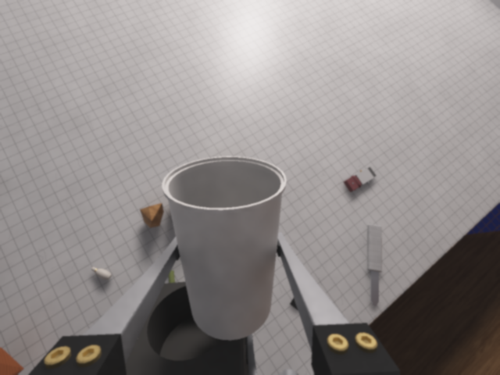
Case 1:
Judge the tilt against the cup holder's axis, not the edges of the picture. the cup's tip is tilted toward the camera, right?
no

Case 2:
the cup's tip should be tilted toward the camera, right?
yes

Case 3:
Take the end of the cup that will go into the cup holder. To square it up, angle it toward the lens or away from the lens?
Toward the lens

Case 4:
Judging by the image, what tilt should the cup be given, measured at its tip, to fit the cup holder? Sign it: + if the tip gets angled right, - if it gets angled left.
3°

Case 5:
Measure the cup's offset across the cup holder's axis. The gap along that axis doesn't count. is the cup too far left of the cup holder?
no

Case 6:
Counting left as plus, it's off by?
-29.2 mm
